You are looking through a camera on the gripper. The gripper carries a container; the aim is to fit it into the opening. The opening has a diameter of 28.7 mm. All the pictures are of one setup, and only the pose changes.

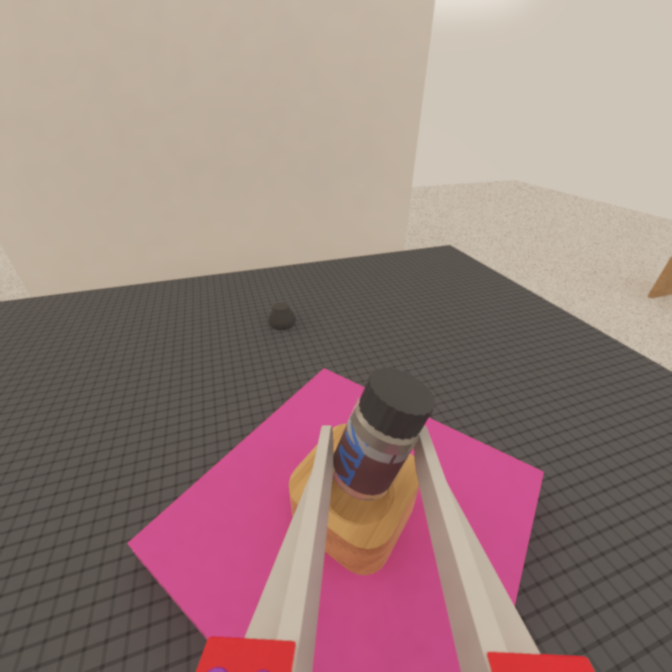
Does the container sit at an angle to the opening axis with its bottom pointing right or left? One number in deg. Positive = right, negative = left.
-16
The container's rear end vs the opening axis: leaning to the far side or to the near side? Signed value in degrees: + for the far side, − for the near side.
7
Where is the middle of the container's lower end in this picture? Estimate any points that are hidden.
(358, 474)
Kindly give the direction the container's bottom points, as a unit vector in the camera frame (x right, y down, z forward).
[-0.29, 0.83, 0.48]

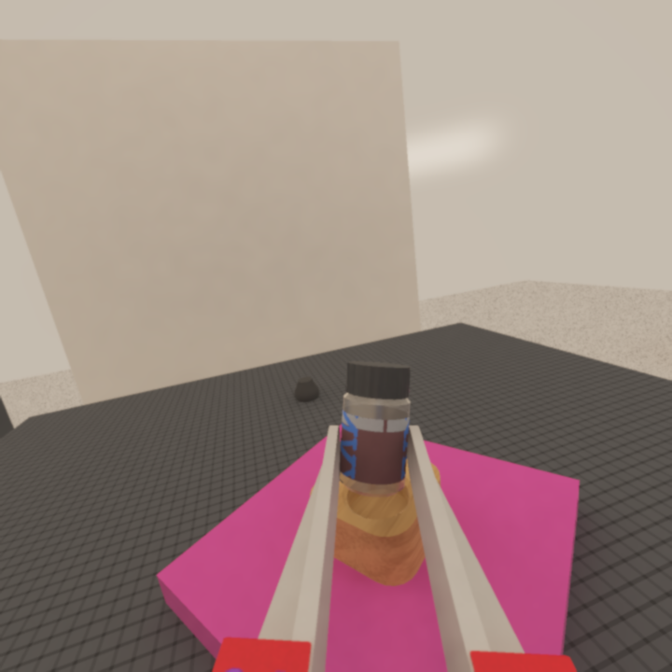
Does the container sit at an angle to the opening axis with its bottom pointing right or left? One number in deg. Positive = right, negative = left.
-11
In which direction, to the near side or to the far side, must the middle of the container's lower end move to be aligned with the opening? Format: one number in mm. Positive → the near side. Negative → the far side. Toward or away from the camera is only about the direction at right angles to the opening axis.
-14.1
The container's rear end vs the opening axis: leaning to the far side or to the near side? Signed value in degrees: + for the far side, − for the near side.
16
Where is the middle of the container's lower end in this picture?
(371, 483)
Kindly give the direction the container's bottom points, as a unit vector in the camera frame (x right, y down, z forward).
[-0.07, 1.00, -0.01]

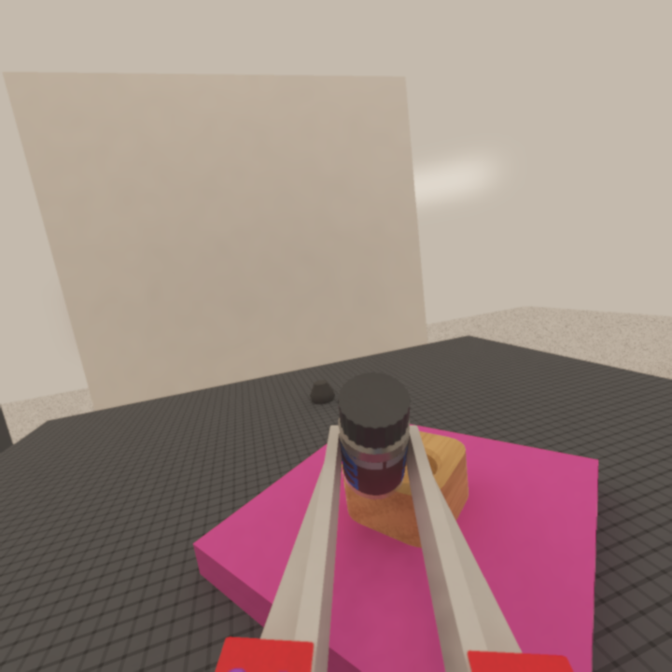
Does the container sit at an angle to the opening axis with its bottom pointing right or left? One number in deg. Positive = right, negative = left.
-5
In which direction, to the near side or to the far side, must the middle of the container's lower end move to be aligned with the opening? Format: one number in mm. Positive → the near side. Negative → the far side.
-14.6
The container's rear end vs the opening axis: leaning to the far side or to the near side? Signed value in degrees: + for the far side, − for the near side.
-28
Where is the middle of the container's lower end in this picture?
(373, 471)
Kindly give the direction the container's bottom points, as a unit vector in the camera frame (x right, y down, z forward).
[0.07, 0.78, 0.62]

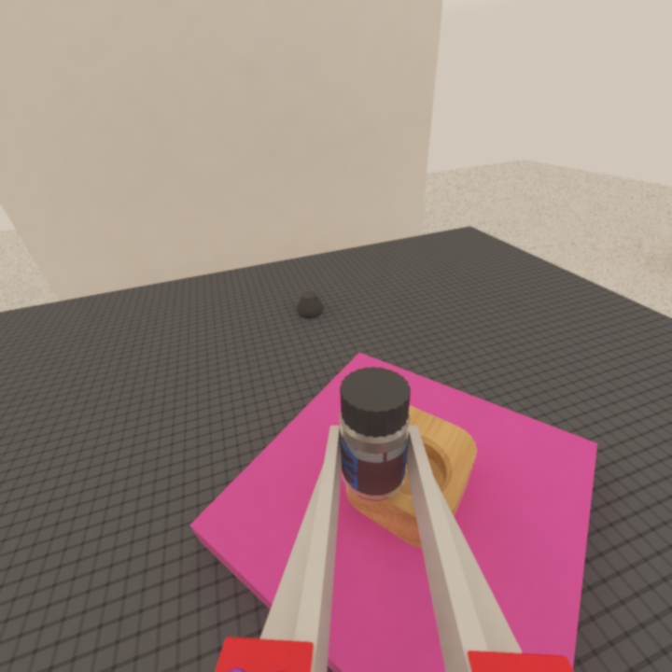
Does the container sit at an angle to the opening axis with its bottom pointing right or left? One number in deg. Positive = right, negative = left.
1
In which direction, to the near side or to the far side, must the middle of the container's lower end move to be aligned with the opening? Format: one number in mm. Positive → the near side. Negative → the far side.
-10.4
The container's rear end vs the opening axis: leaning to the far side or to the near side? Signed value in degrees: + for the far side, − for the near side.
6
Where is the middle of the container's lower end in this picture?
(372, 475)
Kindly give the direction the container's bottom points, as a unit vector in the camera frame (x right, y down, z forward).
[0.05, 0.86, 0.50]

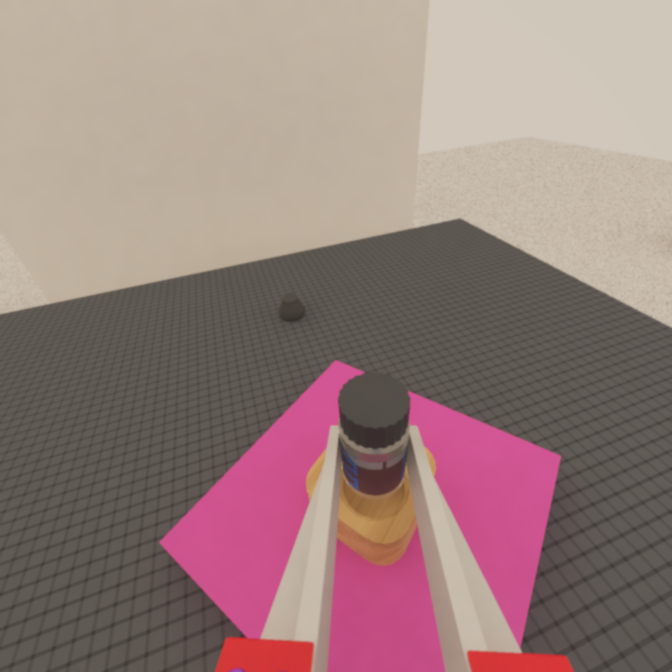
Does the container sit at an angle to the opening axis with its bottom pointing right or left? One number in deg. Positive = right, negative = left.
0
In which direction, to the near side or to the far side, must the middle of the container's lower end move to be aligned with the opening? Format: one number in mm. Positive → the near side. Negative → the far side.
0.0
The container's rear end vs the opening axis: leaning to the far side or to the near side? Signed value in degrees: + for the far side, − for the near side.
0
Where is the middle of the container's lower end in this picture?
(373, 471)
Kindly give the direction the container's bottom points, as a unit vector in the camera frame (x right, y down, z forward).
[0.07, 0.78, 0.62]

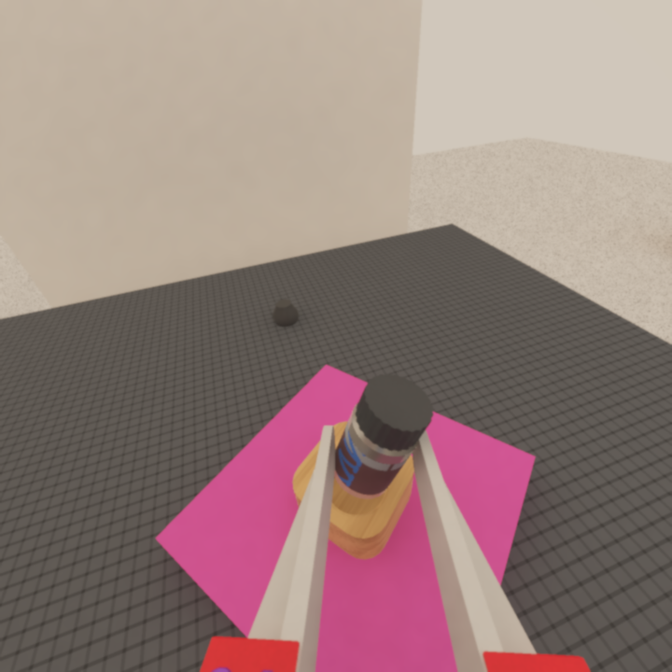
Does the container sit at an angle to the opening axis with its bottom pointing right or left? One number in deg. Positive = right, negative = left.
-18
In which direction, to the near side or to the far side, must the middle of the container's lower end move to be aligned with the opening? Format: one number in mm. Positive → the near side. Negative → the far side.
-5.5
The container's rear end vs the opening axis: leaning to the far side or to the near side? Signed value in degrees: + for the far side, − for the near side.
-1
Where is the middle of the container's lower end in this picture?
(360, 470)
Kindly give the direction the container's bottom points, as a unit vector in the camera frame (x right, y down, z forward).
[-0.23, 0.75, 0.61]

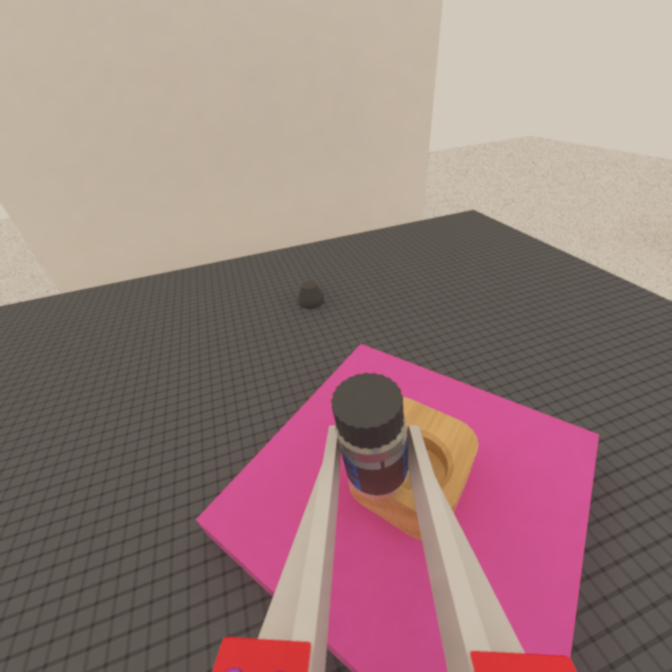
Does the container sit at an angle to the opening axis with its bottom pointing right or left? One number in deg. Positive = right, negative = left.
5
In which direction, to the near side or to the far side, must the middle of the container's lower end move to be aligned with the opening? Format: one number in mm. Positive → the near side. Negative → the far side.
-9.8
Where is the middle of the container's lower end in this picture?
(377, 471)
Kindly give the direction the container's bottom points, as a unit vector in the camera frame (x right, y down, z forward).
[0.16, 0.78, 0.61]

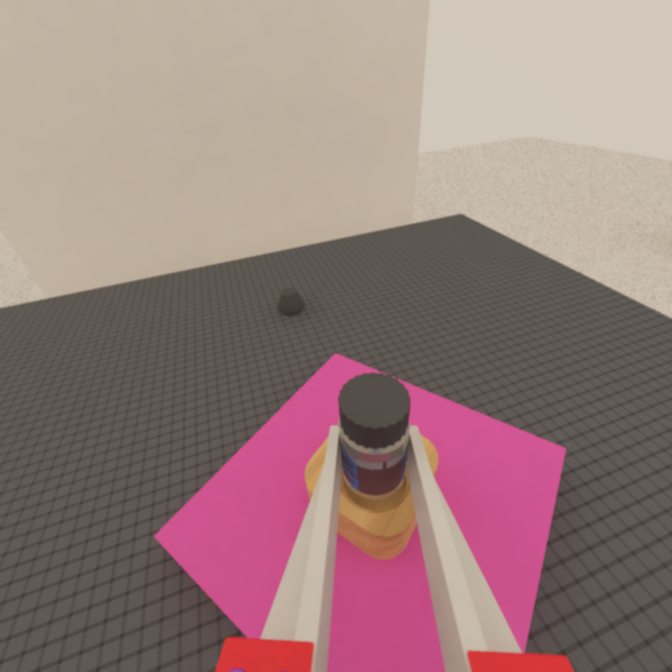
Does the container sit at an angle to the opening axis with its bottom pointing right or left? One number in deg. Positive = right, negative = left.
0
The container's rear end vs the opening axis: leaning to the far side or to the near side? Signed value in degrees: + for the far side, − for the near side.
0
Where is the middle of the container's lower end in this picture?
(373, 471)
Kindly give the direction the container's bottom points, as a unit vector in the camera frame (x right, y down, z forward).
[0.07, 0.78, 0.62]
